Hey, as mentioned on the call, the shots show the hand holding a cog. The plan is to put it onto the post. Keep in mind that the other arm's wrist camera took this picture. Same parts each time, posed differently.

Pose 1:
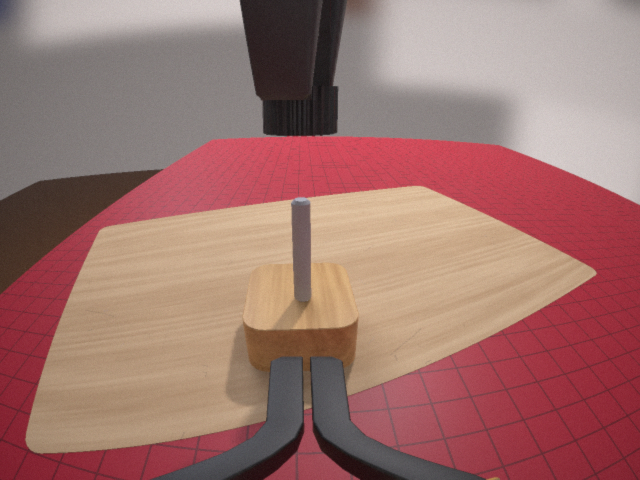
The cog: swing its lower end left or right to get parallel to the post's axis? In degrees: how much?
0 degrees
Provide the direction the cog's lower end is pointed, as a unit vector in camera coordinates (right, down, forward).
[-0.01, 0.92, 0.40]
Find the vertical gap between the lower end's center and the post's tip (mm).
25.2 mm

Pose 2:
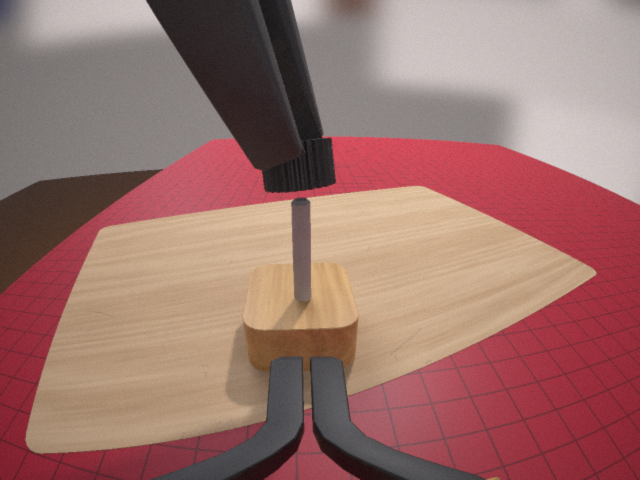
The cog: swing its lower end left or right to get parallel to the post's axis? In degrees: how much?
left, 6 degrees
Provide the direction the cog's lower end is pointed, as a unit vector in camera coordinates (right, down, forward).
[0.10, 0.96, 0.28]
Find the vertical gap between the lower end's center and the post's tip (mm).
5.6 mm

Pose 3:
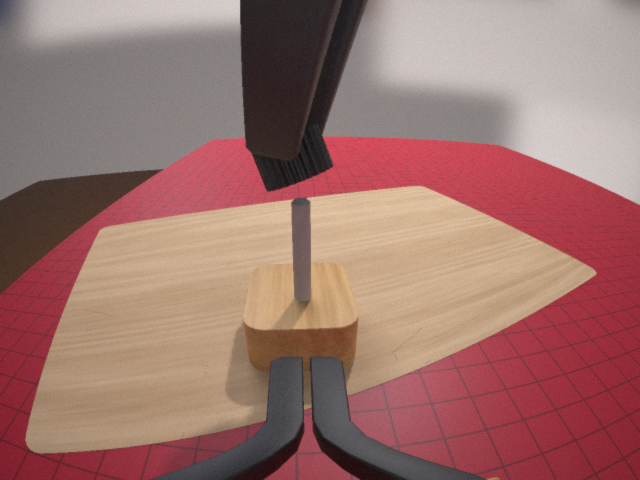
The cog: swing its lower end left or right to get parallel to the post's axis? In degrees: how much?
left, 20 degrees
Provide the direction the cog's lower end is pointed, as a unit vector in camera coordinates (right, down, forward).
[0.34, 0.90, 0.28]
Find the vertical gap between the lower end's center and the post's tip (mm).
8.2 mm

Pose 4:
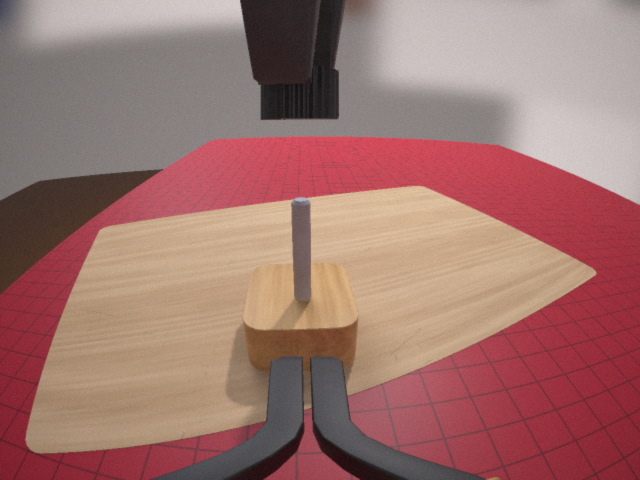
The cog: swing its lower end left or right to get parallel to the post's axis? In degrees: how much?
0 degrees
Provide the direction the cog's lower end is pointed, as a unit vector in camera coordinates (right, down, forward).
[-0.01, 0.95, 0.31]
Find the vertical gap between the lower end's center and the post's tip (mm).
30.2 mm
